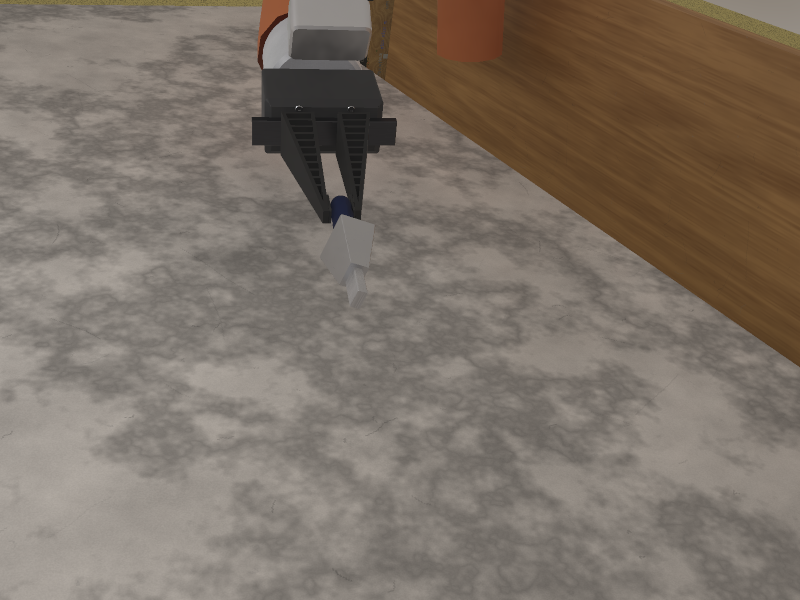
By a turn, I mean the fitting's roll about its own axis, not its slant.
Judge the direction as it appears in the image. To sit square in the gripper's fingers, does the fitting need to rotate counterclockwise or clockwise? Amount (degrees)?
Counterclockwise, 21 degrees
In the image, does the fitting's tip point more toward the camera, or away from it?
Toward
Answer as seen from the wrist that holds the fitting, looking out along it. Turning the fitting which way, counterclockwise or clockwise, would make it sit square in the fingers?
Clockwise
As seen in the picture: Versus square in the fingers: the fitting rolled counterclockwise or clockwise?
Clockwise
